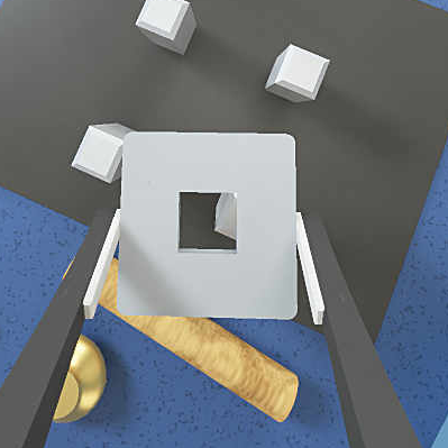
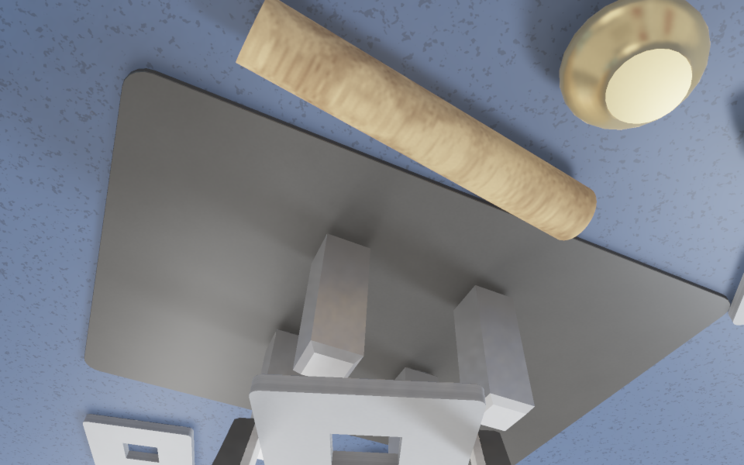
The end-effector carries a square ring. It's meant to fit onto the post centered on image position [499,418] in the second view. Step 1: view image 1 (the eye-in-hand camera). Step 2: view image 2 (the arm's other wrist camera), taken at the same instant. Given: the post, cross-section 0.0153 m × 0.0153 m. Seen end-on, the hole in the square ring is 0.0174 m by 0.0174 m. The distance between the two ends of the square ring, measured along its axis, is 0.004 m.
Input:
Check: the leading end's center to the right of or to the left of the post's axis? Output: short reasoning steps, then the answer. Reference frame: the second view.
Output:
Leading end at (366, 435), post at (499, 418)
Gap along the axis ≈ 16.9 mm
Pushed straight on, it lands at (369, 378)
Its miss has a component of 127.9 px left
Scale that way ≈ 3.48 px/mm
Offset = 127.9 / 3.48 = 36.8 mm
So: Left
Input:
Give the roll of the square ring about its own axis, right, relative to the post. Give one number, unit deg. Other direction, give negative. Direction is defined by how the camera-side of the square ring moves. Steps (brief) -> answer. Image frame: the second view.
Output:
Across its leading end, its midline runs from (264, 431) to (468, 440)
Matched to the post, that would run from (267, 411) to (455, 458)
So it's rolled about 22° left
So: -22
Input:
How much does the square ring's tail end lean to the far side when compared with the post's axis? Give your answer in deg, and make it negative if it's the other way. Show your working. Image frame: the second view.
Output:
If it were straight, the square ring would be seen about 62° from end-on
It's seen about 62° from end-on
Its tail end leans 62 - 62 = 0°
So: 0
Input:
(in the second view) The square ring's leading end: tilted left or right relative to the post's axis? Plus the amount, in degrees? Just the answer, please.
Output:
0°
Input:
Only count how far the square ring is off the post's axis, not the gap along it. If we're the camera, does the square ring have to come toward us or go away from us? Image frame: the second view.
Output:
away from us
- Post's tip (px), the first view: (98, 154)
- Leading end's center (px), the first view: (208, 219)
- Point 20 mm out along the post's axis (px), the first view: (80, 160)
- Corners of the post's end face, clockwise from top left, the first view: (90, 133), (119, 146), (105, 176), (76, 163)
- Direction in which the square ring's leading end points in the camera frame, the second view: [0.04, -0.67, 0.75]
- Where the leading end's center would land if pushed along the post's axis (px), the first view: (209, 207)
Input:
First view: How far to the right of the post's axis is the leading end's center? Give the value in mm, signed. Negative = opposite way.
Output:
39.2
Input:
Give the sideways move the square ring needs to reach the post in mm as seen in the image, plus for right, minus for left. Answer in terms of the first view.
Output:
-39.2 mm
